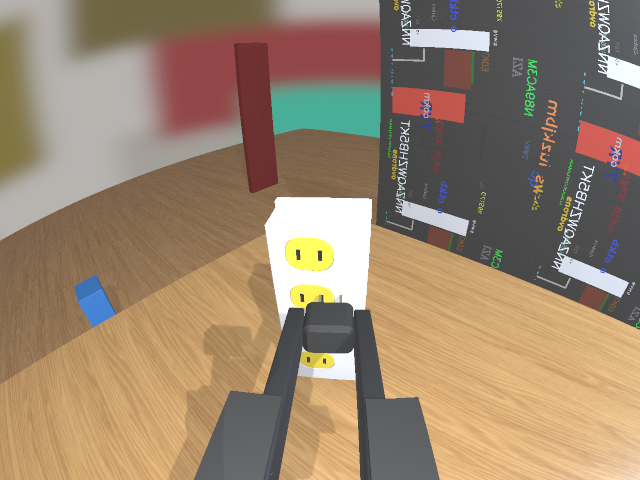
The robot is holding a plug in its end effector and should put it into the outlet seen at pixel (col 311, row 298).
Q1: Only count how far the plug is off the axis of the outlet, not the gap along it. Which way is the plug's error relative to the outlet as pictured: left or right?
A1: Right
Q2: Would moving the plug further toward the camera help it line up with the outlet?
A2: No
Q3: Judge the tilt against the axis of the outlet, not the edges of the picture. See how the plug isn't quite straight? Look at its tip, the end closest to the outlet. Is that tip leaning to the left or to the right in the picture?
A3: Left
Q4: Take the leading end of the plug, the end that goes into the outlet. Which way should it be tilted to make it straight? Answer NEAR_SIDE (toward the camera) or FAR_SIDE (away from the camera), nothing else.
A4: NEAR_SIDE
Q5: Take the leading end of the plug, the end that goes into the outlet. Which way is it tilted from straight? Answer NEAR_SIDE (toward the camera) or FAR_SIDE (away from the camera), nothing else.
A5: FAR_SIDE
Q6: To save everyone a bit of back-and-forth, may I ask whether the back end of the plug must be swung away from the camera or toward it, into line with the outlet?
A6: Away
